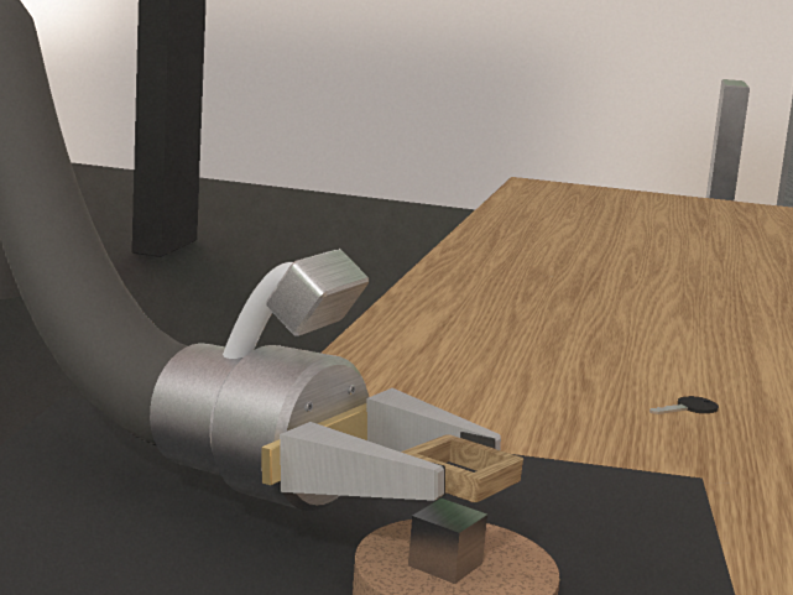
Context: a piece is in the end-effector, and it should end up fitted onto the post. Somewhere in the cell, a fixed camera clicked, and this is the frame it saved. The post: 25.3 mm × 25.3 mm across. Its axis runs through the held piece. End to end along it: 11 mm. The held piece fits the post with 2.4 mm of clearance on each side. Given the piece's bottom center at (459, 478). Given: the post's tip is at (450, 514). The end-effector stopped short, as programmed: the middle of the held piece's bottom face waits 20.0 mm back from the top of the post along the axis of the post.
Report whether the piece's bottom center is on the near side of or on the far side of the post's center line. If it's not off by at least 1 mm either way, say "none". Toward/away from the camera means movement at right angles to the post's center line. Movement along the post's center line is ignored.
near side
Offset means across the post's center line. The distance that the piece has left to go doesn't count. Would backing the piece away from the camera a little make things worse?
No
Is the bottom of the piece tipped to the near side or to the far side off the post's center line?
near side
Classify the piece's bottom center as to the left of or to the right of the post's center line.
right
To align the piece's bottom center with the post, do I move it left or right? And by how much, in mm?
left, 2.8 mm
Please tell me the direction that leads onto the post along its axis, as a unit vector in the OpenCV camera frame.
[-0.07, 0.97, 0.21]
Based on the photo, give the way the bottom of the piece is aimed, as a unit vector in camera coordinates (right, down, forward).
[-0.11, 0.98, 0.16]
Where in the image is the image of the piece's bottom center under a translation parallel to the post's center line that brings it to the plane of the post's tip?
(455, 518)
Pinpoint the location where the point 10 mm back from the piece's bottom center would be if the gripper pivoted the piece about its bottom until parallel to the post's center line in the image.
(461, 457)
